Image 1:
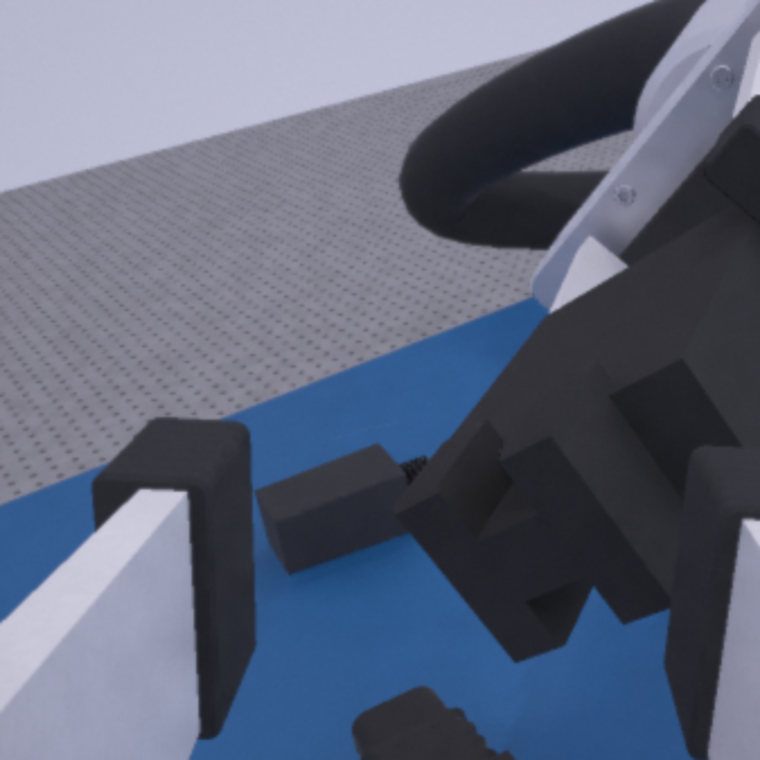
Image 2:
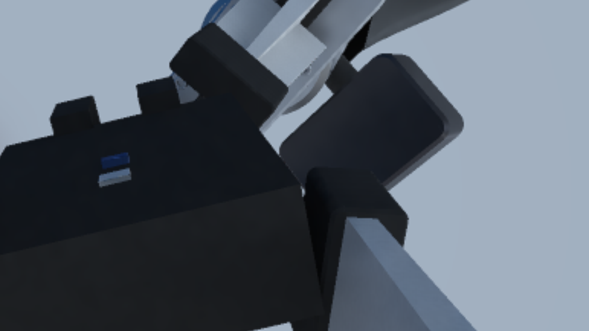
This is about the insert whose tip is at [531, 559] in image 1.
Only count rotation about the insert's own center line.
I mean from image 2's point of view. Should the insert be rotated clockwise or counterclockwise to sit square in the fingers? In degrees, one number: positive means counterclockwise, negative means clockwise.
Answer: -16
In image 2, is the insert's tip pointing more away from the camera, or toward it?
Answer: Away
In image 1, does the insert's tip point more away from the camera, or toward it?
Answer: Toward
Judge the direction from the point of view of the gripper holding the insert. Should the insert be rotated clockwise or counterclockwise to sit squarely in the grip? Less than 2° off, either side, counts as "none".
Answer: Clockwise
